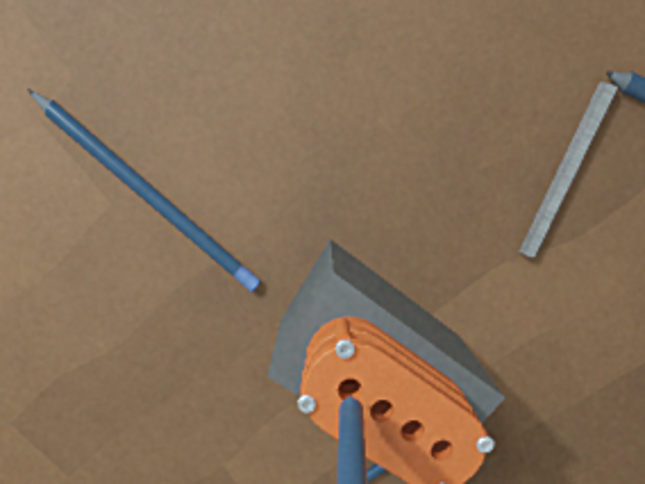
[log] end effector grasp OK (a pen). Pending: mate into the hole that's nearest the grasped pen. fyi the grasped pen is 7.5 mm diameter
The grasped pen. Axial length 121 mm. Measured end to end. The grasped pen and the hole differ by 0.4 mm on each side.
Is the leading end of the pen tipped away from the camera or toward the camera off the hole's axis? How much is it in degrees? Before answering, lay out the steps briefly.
If it were straight, the pen would be seen about 21° from end-on
It's seen about 23° from end-on
Its rear end leans 23 - 21 = 2° away from the camera, so its leading end points toward the camera
=> toward, 2°
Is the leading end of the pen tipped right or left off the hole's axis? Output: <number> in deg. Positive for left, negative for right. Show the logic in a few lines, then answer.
Leading end at (350, 396)
50 mm back along its center line: (352, 477)
If it were straight, that would be at (359, 471)
The difference has a component of 8.2 px left
At about 4.07 px/mm, that's 8.2 / 4.07 = 2.0 mm
Its rear end leans asin(2.0 / 50) = 2° that way, so its leading end points right
=> -2
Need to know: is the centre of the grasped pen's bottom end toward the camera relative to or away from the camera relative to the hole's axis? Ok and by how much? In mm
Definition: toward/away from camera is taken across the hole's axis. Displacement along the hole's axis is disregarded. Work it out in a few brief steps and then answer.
Leading end at (350, 396), hole at (350, 390)
Gap along the axis ≈ 7.2 mm
Pushed straight in, it lands at (349, 388)
Its miss has a component of 1.9 px toward the camera
Scale that way ≈ 2.89 px/mm
Offset = 1.9 / 2.89 = 0.7 mm
=> toward, 0.7 mm
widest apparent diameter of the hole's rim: 25 px
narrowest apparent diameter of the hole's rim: 23 px
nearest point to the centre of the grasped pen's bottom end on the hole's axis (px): (350, 398)
